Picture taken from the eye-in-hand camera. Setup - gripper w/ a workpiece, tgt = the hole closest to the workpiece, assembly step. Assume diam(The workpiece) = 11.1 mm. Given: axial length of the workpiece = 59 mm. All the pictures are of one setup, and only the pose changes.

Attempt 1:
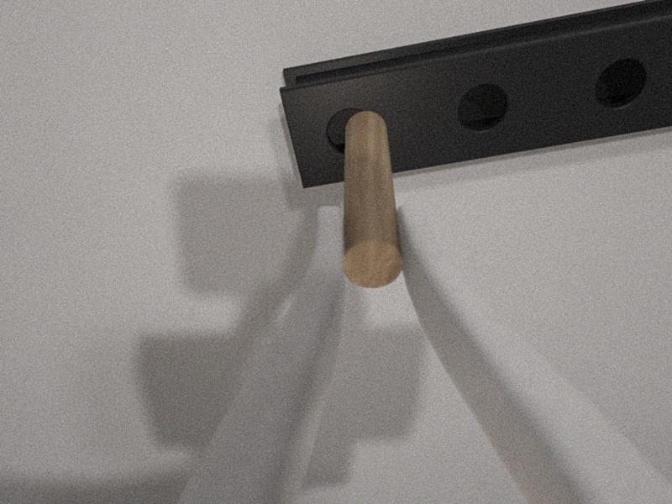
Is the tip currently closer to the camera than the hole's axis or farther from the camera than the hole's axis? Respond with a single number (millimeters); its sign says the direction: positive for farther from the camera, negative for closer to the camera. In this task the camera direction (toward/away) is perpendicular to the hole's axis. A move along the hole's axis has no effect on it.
-2
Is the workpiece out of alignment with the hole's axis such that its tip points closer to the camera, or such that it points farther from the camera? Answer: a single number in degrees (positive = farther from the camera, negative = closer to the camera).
0
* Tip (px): (366, 130)
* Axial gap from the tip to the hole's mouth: 4 mm

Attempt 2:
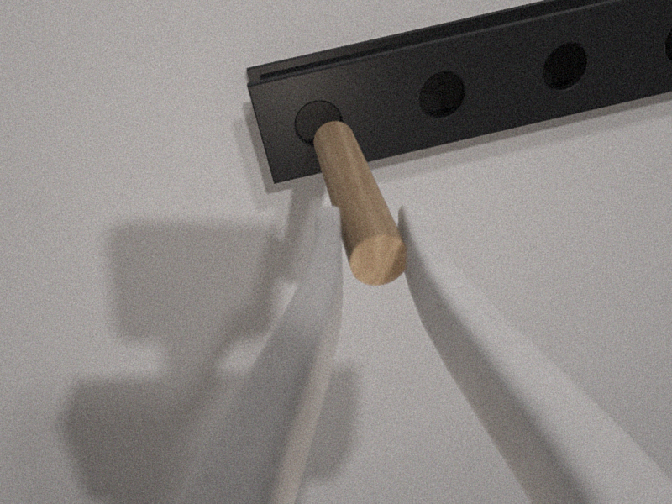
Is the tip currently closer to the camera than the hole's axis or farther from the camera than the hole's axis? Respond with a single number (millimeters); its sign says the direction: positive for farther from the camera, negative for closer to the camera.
2
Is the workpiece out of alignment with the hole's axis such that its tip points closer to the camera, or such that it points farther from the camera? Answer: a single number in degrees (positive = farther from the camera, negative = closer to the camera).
0
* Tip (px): (334, 141)
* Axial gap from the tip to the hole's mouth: 10 mm

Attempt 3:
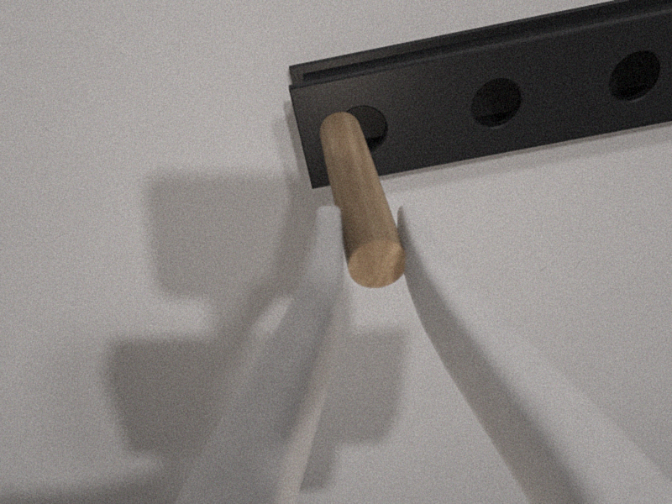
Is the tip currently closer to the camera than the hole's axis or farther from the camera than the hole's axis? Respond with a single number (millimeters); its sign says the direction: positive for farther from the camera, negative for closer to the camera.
-1
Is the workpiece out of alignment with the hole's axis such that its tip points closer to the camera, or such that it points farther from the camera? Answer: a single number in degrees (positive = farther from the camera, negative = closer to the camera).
-1
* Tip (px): (340, 131)
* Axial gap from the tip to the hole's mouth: 0 mm
